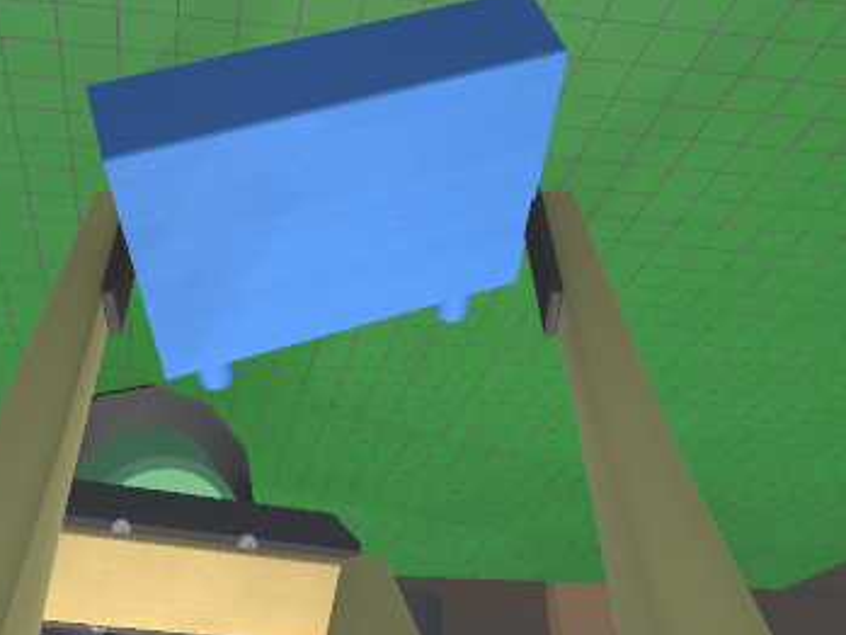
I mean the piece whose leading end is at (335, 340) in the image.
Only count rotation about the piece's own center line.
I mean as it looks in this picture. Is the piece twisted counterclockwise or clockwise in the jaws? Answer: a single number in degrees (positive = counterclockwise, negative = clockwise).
+18

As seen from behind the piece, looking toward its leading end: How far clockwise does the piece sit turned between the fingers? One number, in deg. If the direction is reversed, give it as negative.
-18
